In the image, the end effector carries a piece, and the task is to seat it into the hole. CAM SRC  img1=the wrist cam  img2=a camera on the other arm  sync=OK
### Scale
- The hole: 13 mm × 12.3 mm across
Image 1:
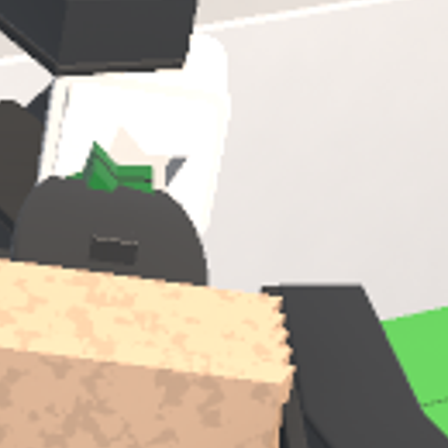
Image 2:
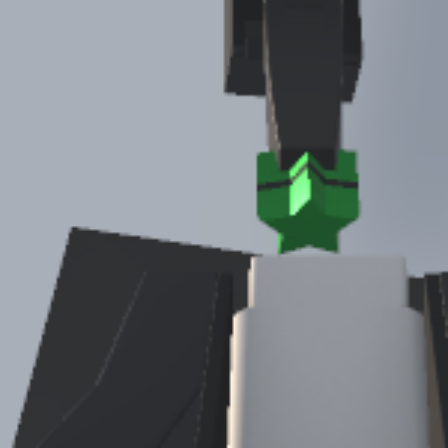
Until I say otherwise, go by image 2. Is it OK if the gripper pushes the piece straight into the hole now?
No. Shift the piece 2.1 mm to the right and 2.9 mm away from the viewer. Then push it straight in.
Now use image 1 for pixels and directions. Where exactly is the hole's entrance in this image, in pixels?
(130, 183)
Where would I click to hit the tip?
(103, 188)
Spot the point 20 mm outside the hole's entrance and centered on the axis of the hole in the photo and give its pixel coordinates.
(127, 267)
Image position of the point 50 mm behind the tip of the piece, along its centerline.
(104, 426)
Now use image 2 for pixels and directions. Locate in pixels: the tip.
(308, 229)
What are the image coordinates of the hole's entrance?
(328, 300)
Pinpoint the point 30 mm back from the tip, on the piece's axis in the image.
(302, 19)
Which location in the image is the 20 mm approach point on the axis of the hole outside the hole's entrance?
(328, 146)
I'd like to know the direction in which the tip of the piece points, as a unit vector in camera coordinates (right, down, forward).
[0.03, 0.73, -0.69]
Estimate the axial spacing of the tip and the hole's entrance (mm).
6.8 mm
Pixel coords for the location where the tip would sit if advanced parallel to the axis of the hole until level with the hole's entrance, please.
(308, 284)
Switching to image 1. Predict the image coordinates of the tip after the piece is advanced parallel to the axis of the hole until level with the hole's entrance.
(105, 161)
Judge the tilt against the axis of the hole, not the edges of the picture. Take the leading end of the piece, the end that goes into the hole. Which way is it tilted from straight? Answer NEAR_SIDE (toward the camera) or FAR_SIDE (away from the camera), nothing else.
FAR_SIDE
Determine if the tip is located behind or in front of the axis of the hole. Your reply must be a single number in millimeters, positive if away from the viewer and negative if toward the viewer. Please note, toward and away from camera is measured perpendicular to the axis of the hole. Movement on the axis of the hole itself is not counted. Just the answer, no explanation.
-2.4
